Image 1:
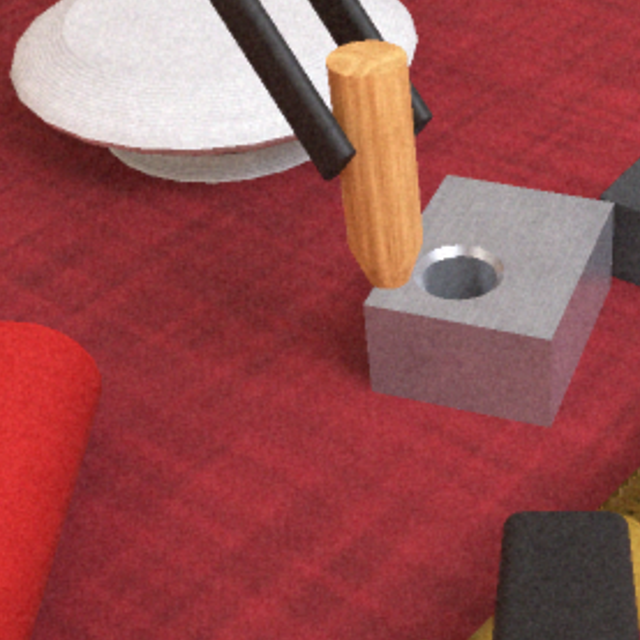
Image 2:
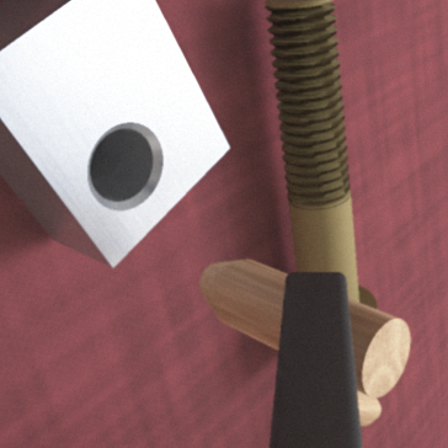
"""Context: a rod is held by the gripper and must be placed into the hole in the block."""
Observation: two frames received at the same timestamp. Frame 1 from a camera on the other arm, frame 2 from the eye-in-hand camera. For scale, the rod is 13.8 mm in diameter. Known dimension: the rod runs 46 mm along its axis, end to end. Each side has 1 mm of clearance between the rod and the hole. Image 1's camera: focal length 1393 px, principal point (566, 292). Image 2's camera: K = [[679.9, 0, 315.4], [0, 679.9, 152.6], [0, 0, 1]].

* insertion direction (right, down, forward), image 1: [-0.01, 0.79, 0.61]
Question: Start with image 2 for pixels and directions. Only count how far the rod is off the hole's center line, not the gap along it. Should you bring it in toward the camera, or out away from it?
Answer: In toward the camera
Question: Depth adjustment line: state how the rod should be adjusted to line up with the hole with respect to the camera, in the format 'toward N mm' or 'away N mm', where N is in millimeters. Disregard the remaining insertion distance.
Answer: toward 20 mm
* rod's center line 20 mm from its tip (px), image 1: (380, 187)
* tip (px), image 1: (389, 277)
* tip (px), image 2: (213, 280)
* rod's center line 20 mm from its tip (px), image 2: (280, 310)
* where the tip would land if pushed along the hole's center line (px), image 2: (166, 260)
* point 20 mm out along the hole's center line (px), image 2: (190, 185)
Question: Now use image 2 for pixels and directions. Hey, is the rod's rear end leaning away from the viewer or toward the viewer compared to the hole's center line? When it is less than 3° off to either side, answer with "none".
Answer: none
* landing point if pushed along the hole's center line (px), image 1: (395, 342)
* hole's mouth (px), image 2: (127, 166)
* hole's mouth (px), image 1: (459, 272)
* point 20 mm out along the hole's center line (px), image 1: (455, 192)
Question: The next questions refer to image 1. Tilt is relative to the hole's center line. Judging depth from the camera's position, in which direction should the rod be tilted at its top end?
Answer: Toward the camera's position
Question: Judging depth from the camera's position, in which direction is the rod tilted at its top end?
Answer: Away from the camera's position
